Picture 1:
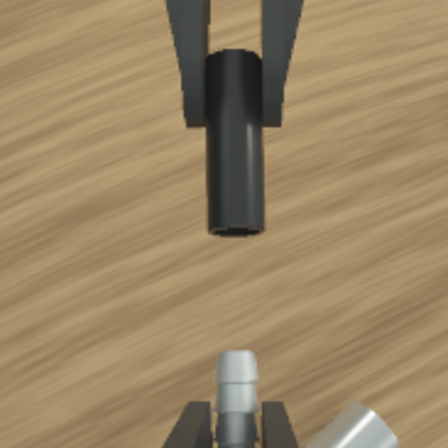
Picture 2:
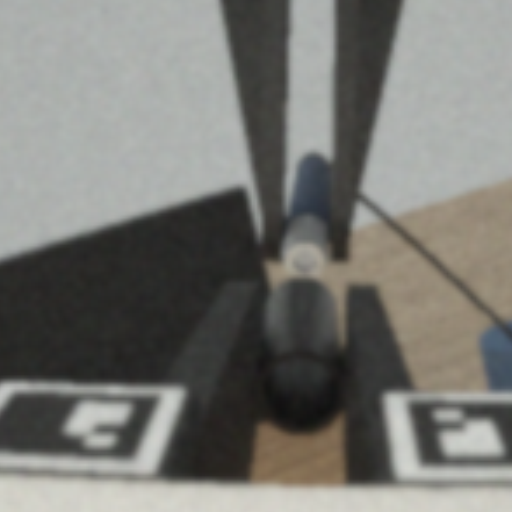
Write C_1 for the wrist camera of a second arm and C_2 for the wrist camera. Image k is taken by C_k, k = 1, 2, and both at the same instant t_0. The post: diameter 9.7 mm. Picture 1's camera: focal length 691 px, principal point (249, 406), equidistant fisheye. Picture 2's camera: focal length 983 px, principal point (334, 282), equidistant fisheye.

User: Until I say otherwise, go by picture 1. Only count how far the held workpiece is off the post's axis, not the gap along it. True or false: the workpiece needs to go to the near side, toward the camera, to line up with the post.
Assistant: True
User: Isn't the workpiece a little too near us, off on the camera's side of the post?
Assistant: No
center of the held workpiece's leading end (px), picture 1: (236, 232)
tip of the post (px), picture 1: (236, 352)
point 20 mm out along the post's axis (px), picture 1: (236, 256)
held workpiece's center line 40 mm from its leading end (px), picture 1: (233, 61)
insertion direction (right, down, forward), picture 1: [0.00, 1.00, 0.06]
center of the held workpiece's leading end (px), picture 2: (302, 310)
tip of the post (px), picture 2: (304, 261)
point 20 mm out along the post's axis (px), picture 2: (302, 287)
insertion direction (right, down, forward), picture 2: [-0.01, -0.25, 0.97]
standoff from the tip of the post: 25.6 mm
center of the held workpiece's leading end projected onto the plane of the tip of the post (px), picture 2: (305, 274)
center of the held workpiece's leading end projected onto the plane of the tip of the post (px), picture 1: (236, 352)
